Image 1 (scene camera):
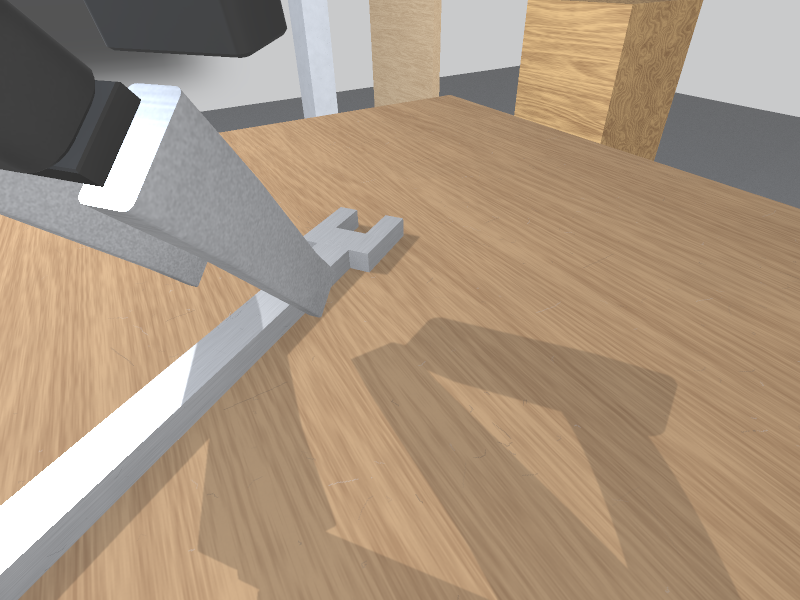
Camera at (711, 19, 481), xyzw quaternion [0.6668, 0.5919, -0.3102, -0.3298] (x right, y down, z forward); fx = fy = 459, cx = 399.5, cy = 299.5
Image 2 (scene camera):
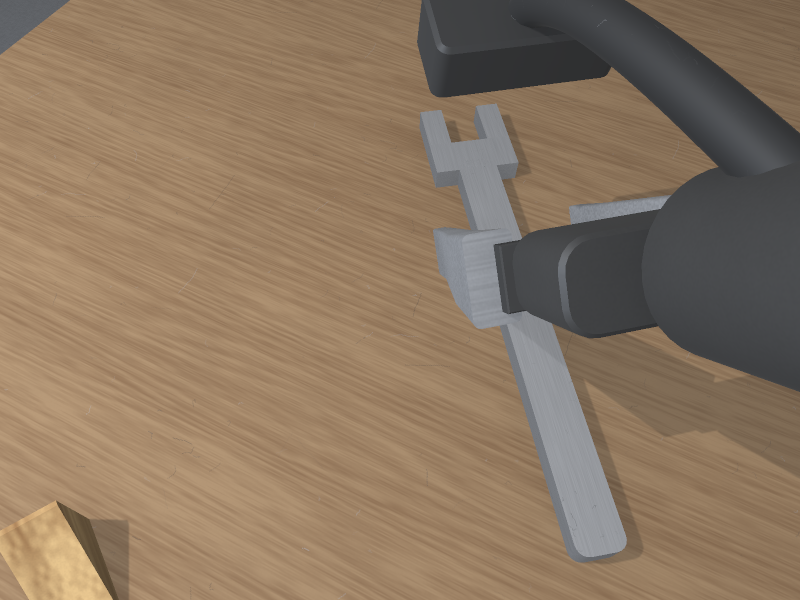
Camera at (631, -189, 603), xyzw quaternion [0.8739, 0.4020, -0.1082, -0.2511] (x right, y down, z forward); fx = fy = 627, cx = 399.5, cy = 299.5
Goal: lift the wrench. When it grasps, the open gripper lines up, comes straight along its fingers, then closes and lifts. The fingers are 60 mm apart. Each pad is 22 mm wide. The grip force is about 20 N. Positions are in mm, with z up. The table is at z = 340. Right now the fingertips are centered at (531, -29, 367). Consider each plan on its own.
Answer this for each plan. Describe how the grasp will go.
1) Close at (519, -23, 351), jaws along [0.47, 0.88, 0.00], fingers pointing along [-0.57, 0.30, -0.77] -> It's held firmly, and lifts cleanly.
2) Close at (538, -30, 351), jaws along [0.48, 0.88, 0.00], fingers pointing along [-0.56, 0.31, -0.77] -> It's held firmly, and lifts cleanly.
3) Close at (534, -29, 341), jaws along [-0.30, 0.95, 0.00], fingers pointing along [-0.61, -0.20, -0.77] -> A finger hits the wrench on the way in.
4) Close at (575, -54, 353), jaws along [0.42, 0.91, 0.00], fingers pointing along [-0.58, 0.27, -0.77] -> It swings in the fingers, since they grip too far from its center of mass.
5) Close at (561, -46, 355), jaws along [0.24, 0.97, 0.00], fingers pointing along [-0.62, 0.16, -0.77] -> It swings in the fingers, since they grip too far from its center of mass.
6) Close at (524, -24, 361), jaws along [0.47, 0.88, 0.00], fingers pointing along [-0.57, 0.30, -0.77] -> The fingers miss it, and close on air.
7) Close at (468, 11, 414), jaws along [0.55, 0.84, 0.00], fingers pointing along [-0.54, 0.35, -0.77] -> The fingers miss it, and close on air.
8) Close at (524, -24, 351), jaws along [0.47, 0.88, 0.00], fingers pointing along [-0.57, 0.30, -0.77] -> It's held firmly, and lifts cleanly.
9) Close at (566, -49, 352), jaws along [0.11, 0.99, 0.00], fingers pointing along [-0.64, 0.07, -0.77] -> It swings in the fingers, since they grip too far from its center of mass.
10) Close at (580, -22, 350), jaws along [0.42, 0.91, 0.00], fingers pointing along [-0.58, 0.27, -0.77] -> A finger hits the wrench on the way in.
